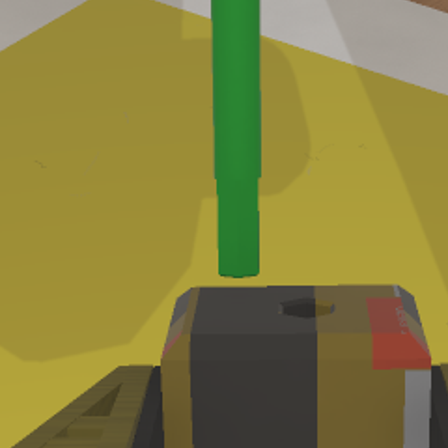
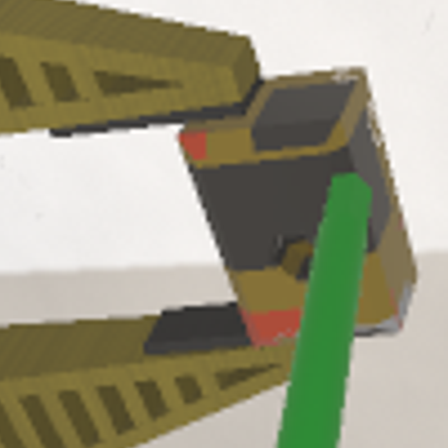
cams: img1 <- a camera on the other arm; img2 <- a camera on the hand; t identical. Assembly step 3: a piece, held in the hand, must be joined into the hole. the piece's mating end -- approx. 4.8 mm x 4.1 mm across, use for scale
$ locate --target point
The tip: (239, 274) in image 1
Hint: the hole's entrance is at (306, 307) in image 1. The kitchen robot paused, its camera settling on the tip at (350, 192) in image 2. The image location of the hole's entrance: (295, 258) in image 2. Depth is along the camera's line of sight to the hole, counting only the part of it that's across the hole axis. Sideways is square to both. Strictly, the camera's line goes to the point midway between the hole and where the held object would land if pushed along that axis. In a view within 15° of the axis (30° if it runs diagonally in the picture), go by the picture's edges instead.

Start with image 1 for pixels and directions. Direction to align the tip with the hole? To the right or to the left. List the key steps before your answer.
Tip at (239, 274), hole at (306, 307)
Gap along the axis ≈ 0.9 mm
Pushed straight in, it lands at (239, 282)
Its miss has a component of 67.0 px to the left
Scale that way ≈ 10.06 px/mm
Offset = 67.0 / 10.06 = 6.7 mm
Answer: Right
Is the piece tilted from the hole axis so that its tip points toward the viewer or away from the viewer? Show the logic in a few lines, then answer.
Tip at (239, 274)
20 mm back along its center line: (236, 76)
If it were straight, that would be at (234, 79)
The difference has a component of 3.4 px away from the viewer
At about 1.62 px/mm, that's 3.4 / 1.62 = 2.1 mm
Its rear end leans asin(2.1 / 20) = 6° that way, so its tip points toward the viewer
Answer: Toward
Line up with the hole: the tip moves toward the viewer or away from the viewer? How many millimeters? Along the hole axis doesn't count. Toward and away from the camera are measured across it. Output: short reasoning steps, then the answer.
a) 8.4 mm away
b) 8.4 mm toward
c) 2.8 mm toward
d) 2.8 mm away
Image 1: tip at (239, 274), hole at (306, 307)
Image 2: tip at (350, 192), hole at (295, 258)
Let g be the gap along the axis, d the offset away from image 1's camera, and s the offset to the right in image 1
s ≈ -6.7 mm
In image 1 it looks 3.5 mm out along the axis: 0.94 g + 0.33 d + 0.01 s = 3.5
In image 2 it looks 2.3 mm across the axis (right is positive): 0.78 d + 0.63 s = 2.3
Solving: g = 0.9 mm, d = 8.4 mm
Answer: b
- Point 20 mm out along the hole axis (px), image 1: (305, 100)
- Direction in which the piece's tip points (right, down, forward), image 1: [0.03, 0.97, 0.24]
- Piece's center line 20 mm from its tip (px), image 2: (334, 283)
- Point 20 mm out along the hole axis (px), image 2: (254, 353)
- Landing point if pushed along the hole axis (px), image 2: (351, 189)
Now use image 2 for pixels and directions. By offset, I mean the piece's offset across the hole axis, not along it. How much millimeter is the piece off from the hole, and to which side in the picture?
2.4 mm to the right
